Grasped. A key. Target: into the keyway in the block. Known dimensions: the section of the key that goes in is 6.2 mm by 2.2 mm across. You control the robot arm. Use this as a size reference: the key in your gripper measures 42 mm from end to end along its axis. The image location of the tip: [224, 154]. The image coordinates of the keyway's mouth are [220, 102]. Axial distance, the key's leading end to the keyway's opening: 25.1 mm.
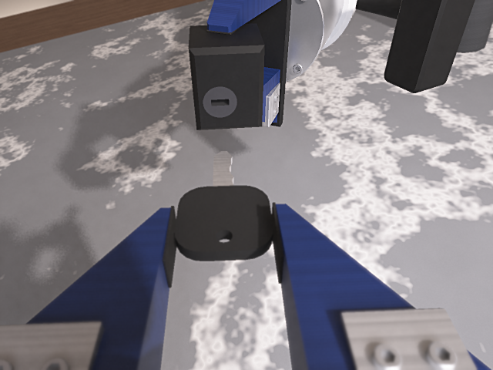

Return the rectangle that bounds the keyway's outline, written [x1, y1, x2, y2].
[210, 98, 229, 106]

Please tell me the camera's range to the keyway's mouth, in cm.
13.7 cm

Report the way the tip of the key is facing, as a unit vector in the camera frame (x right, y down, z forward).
[-0.04, -0.62, 0.78]

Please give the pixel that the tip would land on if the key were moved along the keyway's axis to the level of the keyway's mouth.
[220, 114]

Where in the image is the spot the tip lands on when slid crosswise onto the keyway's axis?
[223, 141]

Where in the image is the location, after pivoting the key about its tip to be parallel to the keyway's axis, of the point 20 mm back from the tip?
[227, 196]

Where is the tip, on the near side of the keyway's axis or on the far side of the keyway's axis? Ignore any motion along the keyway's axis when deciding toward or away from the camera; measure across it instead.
far side

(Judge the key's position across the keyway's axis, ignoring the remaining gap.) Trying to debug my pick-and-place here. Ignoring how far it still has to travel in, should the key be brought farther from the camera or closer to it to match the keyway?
Closer

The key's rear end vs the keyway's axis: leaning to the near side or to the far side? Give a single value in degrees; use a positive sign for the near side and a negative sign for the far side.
2

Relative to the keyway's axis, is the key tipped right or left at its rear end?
left

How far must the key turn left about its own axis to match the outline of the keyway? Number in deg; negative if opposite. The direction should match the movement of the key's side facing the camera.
0
